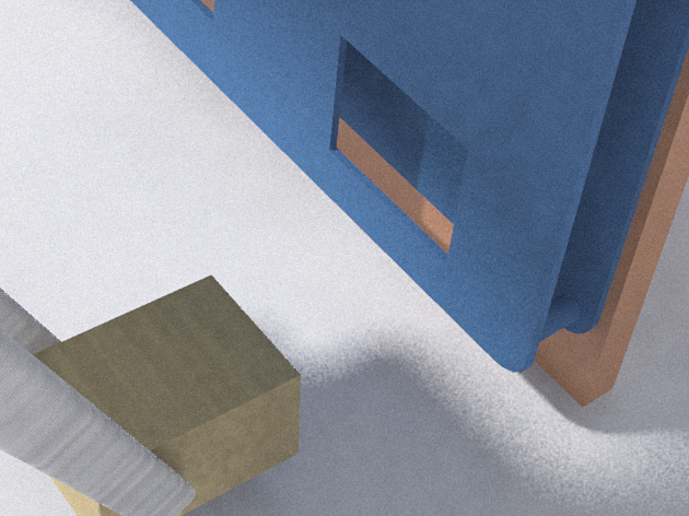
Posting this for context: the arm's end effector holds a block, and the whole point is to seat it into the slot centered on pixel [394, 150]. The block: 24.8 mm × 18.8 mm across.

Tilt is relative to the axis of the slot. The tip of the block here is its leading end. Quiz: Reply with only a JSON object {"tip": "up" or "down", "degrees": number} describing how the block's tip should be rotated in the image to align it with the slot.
{"tip": "up", "degrees": 2}

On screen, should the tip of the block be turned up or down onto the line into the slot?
up

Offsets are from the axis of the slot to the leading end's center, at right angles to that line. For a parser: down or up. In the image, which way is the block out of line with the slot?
down

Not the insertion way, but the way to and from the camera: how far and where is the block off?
8.0 mm too far from the camera

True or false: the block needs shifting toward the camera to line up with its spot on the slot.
True

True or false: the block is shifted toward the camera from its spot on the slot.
False

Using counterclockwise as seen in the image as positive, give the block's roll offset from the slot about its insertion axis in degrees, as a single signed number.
4

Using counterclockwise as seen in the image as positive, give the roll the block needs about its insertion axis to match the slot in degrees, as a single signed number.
-4

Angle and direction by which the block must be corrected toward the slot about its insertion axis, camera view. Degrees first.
4° clockwise
